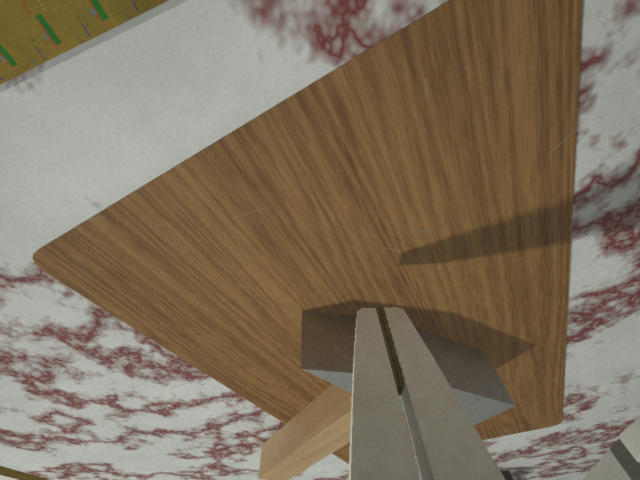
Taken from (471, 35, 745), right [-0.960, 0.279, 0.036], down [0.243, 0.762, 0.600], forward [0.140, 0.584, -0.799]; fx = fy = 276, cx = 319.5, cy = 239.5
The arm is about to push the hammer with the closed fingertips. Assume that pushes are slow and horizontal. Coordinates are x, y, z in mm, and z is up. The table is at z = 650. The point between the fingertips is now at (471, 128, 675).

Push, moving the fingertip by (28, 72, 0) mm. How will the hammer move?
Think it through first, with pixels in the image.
The push goes from (378, 312) to (349, 399).
In the image, it goes mostly down.
The center of mass is at (406, 377). Projected to the push's height, it's at (411, 393).
The push's line passes left of the center of mass.
Pushing down, left of the center of mass, turns it counterclockwise.
Answer: It slides, and turns counterclockwise by about 35° (seen from above).
